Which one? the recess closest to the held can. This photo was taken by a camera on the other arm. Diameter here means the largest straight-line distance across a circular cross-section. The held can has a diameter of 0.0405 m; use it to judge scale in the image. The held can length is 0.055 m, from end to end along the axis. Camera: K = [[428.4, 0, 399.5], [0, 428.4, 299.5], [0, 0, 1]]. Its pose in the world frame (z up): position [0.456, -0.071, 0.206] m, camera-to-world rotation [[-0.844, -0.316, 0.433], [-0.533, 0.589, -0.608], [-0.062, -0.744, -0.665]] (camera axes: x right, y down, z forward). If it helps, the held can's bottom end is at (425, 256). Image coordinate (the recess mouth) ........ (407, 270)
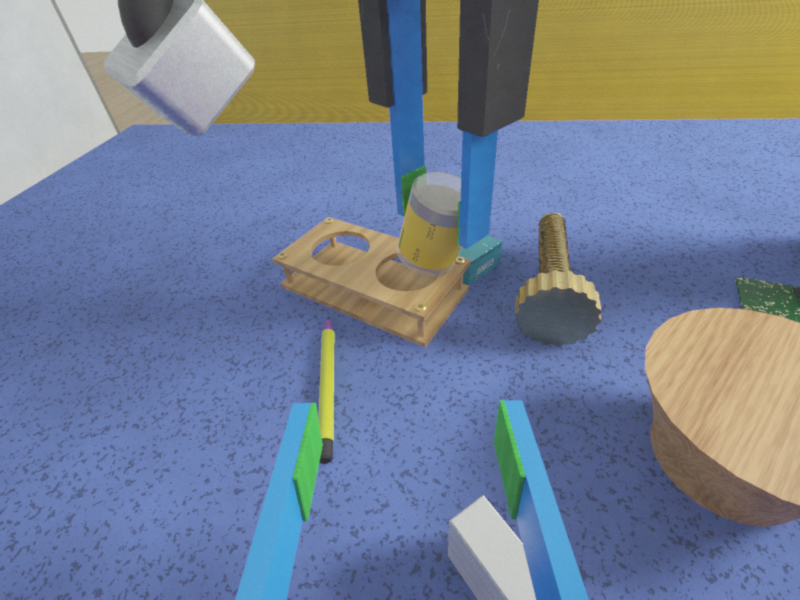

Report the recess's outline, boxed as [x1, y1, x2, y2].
[375, 251, 439, 291]
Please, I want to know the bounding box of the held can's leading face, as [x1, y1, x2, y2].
[399, 237, 451, 276]
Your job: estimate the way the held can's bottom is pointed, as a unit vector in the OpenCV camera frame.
[-0.19, 0.63, 0.76]
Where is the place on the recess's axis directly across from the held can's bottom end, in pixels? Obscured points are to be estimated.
(407, 263)
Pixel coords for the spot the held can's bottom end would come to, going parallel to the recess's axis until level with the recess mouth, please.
(425, 262)
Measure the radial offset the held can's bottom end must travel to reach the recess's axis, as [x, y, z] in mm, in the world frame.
[6.7, 12.7, 0.0]
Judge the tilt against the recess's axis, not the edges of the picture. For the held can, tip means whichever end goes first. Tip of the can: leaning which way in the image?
Left
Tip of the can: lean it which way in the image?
Right
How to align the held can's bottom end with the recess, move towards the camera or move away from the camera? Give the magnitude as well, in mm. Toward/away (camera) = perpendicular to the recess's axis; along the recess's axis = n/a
7.2 mm towards
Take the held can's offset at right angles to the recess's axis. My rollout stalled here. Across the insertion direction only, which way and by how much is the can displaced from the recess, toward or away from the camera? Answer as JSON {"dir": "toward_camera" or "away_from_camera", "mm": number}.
{"dir": "away_from_camera", "mm": 7.2}
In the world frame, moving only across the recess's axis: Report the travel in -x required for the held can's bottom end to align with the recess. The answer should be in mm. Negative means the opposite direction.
-6.7
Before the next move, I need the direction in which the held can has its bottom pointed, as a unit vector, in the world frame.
[0.28, 0.01, -0.96]
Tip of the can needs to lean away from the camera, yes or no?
No
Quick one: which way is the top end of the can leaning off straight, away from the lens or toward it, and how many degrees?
Toward the lens, 8°
